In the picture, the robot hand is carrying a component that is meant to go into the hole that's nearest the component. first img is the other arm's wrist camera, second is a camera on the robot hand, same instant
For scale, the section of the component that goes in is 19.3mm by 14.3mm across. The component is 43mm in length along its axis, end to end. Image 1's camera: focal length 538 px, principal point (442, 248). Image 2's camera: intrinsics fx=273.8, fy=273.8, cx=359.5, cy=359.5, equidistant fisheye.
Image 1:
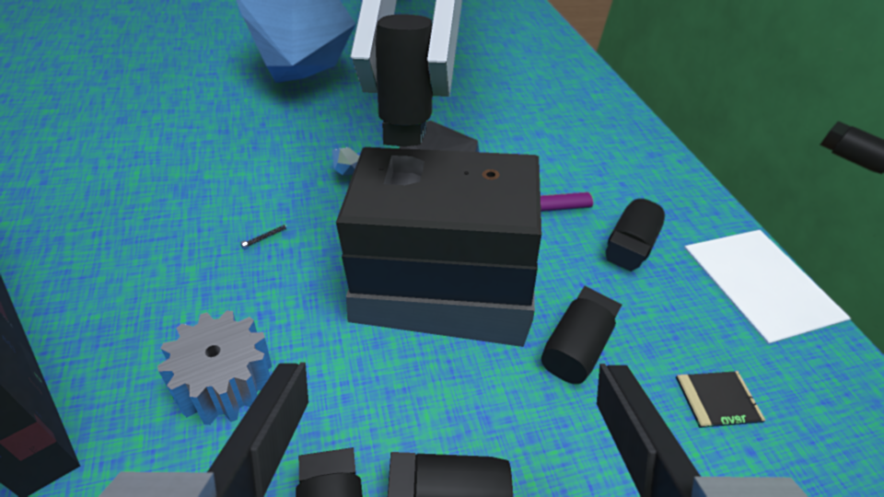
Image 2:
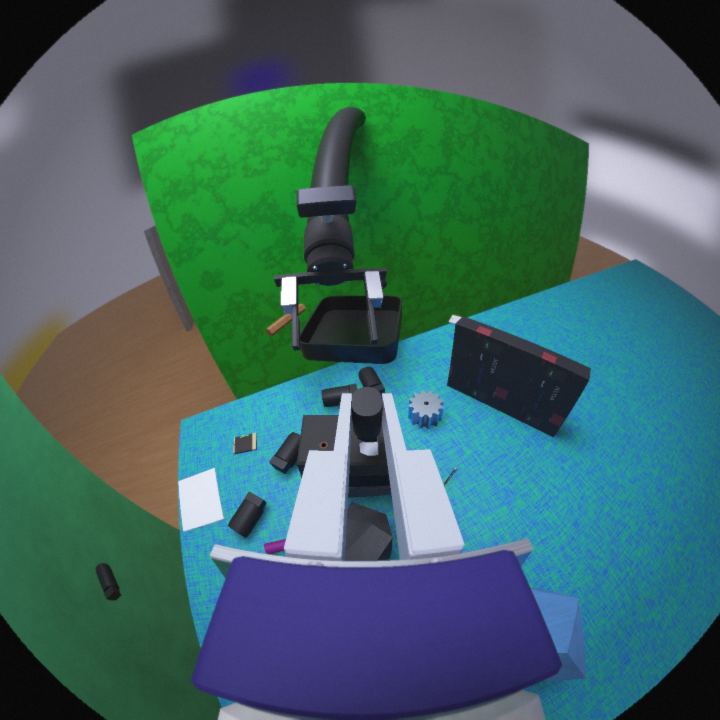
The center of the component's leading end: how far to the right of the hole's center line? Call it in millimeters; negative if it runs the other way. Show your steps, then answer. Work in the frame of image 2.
Leading end at (367, 430), hole at (369, 444)
Gap along the axis ≈ 18.0 mm
Pushed straight in, it lands at (366, 443)
Its miss has a component of 2.3 px to the left
Scale that way ≈ 1.25 px/mm
Offset = 2.3 / 1.25 = 1.8 mm
Answer: -1.8
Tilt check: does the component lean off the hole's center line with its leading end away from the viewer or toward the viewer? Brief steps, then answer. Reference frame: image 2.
Leading end at (367, 430)
30 mm back along its center line: (366, 411)
If it were straight, that would be at (368, 405)
The difference has a component of 5.8 px toward the viewer
At about 1.17 px/mm, that's 5.8 / 1.17 = 5.0 mm
Its back end leans asin(5.0 / 30) = 10° that way, so its leading end points away from the viewer
Answer: away
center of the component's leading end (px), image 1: (405, 136)
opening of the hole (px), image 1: (405, 170)
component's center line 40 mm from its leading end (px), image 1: (404, 31)
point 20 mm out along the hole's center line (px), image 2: (369, 430)
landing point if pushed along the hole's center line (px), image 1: (408, 172)
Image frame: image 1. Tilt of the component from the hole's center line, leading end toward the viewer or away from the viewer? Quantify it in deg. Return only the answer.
toward, 9°
